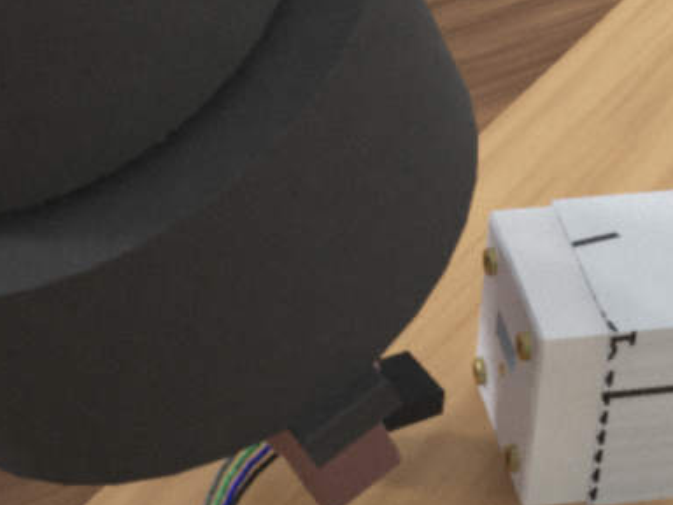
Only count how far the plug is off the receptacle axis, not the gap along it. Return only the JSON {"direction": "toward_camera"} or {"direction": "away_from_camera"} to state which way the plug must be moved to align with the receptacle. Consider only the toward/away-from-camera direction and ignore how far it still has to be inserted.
{"direction": "toward_camera"}
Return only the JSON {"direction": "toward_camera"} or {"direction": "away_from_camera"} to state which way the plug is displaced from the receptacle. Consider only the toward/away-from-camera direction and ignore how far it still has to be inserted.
{"direction": "away_from_camera"}
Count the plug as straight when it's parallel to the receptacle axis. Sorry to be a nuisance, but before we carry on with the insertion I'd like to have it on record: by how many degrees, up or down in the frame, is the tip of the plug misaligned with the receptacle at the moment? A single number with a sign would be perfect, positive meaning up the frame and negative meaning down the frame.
+11°
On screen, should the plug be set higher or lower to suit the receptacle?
higher
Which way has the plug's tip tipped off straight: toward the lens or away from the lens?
Away from the lens, by 15°.
